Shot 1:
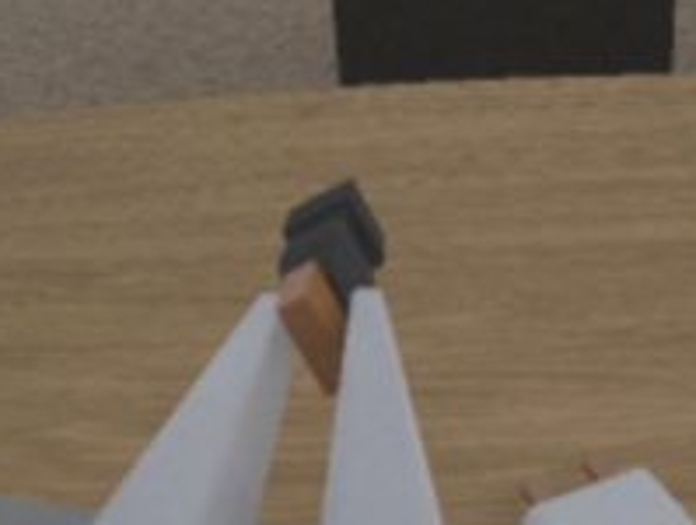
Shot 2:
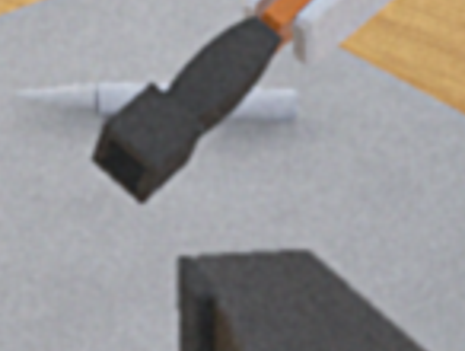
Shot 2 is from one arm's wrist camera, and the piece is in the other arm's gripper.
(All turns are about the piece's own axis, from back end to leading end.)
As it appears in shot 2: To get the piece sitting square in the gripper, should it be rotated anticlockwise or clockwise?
Anticlockwise
